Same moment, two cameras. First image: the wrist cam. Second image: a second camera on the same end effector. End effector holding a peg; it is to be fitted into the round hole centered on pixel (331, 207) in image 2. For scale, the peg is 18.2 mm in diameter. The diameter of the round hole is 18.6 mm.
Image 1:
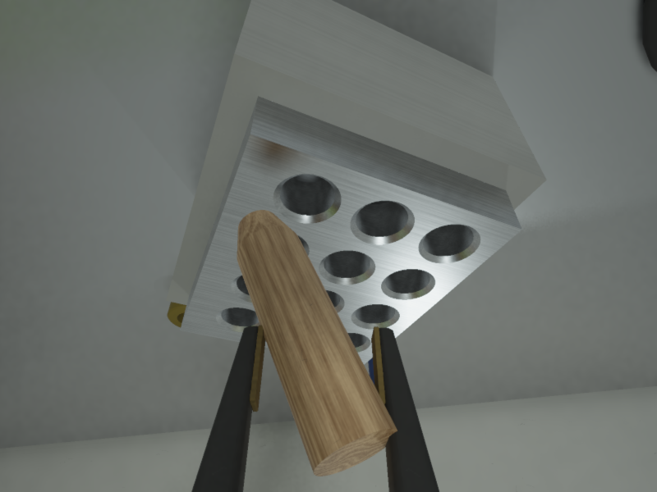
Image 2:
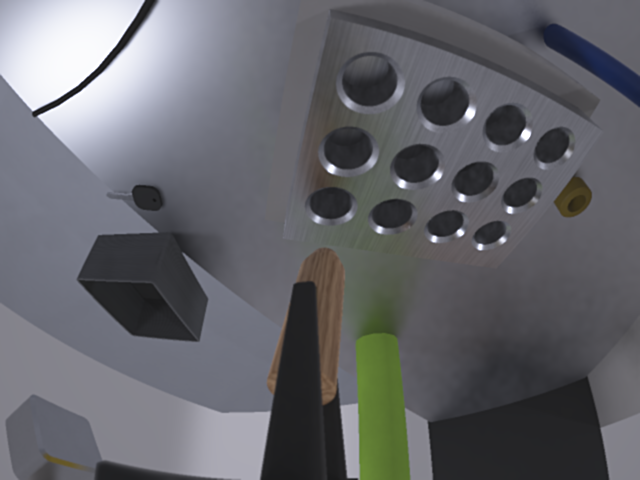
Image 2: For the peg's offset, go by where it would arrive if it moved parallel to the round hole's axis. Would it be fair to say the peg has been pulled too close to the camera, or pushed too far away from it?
pushed

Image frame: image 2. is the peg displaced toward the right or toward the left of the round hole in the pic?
toward the left

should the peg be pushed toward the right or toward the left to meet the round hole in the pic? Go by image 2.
toward the right

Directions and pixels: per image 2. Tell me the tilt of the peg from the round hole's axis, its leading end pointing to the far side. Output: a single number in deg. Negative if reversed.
22.4

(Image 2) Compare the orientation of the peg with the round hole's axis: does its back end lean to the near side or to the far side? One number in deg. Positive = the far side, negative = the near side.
-22.4

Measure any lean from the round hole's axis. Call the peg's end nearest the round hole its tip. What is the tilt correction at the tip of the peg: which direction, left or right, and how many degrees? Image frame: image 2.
Left, 5.0°

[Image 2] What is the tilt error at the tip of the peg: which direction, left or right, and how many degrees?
Right, 5.0°
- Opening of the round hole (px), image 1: [307, 200]
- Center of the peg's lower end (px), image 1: [257, 225]
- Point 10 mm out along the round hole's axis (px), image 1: [306, 222]
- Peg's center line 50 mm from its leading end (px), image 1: [322, 374]
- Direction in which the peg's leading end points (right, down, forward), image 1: [-0.38, -0.68, 0.62]
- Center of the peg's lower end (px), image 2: [324, 259]
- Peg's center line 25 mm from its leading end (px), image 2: [318, 294]
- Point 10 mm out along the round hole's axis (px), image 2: [331, 224]
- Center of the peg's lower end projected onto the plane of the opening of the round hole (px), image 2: [324, 230]
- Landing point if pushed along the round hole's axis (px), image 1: [263, 187]
